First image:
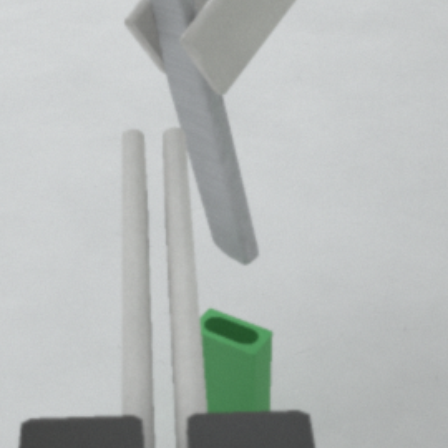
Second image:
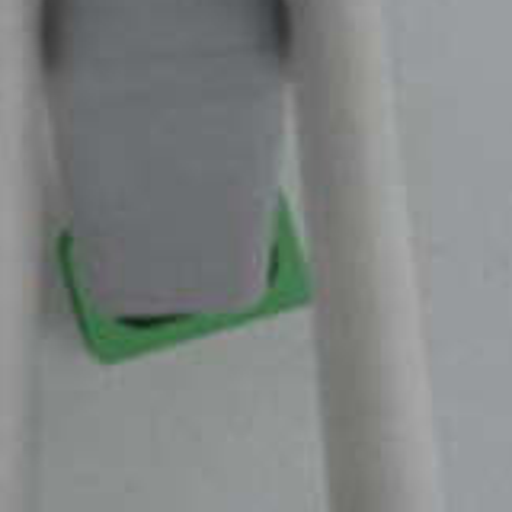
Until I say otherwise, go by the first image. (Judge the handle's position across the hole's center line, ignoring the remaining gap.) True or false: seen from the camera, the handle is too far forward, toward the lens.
True
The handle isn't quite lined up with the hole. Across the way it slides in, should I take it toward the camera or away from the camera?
away
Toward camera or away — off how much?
1 mm toward the camera.
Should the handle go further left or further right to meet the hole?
left
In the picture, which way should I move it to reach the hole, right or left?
left
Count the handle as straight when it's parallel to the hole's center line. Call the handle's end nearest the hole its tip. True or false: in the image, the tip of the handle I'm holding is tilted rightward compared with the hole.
True
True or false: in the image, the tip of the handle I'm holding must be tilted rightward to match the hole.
False
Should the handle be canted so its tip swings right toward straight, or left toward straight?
Left
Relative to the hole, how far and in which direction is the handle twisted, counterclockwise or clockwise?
It's twisted 15° clockwise.
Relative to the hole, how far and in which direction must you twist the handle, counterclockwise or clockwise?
Twist it 15° counterclockwise.
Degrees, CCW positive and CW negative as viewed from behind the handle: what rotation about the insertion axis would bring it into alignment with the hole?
15°
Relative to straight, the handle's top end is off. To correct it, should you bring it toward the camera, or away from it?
away
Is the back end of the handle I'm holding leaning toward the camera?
Yes.
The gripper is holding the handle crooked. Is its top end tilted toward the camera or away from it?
toward
